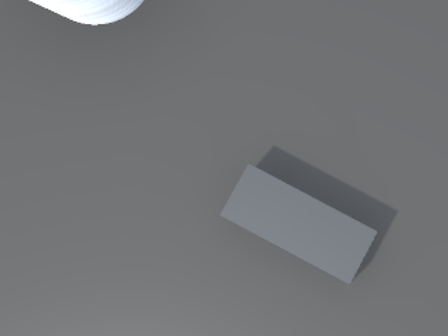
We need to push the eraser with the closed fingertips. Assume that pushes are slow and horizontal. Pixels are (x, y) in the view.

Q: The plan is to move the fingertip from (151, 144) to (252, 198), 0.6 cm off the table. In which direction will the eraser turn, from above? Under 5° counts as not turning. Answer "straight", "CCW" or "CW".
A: straight
